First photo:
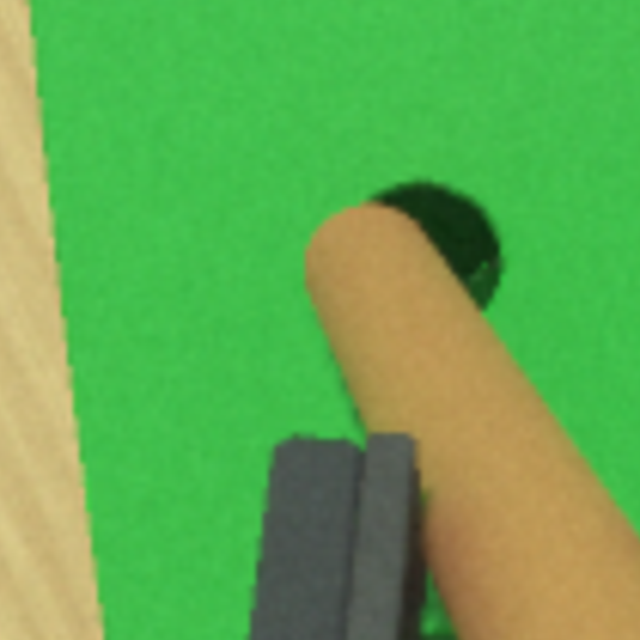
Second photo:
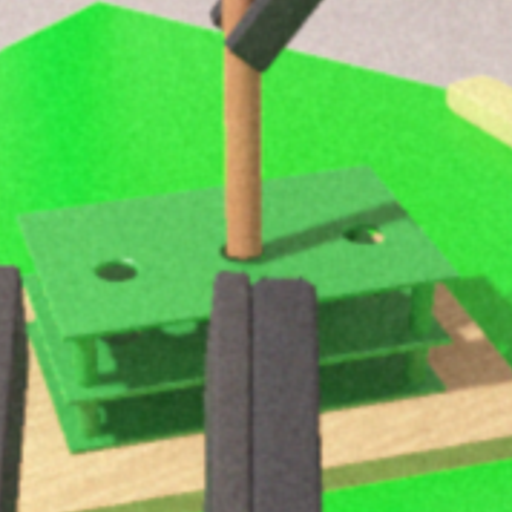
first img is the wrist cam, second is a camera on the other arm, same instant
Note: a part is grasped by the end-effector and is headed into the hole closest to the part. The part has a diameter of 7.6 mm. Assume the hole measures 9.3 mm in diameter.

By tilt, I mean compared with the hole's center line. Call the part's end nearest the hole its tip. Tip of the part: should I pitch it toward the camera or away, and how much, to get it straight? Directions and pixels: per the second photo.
Away, 14°
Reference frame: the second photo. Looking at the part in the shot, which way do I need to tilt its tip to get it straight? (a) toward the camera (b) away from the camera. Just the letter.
b
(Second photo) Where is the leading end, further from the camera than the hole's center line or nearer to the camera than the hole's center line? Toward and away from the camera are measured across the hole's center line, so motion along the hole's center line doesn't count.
nearer
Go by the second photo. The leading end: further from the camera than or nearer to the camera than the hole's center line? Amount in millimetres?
nearer, 3.1 mm
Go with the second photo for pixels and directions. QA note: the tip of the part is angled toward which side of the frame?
Right
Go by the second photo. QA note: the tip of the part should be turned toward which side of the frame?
Left
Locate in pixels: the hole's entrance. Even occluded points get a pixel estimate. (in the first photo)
[422, 265]
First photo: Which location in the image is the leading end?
[366, 265]
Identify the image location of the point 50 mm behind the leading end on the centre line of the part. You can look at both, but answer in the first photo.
[551, 592]
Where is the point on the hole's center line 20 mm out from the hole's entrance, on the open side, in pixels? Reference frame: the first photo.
[387, 351]
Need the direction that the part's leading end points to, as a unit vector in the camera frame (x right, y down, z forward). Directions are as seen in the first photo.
[-0.20, -0.41, 0.89]
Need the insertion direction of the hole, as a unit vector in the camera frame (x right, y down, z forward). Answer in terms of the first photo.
[0.05, -0.39, 0.92]
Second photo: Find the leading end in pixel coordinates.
[244, 254]
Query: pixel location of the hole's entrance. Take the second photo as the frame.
[241, 251]
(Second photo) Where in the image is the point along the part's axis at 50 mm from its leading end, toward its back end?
[242, 17]
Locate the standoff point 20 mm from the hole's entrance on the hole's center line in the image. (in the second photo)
[243, 168]
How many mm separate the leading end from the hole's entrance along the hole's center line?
0.9 mm
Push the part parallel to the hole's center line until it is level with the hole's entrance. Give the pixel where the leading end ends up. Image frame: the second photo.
[244, 258]
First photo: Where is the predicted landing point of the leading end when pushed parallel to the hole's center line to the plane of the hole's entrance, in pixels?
[368, 262]
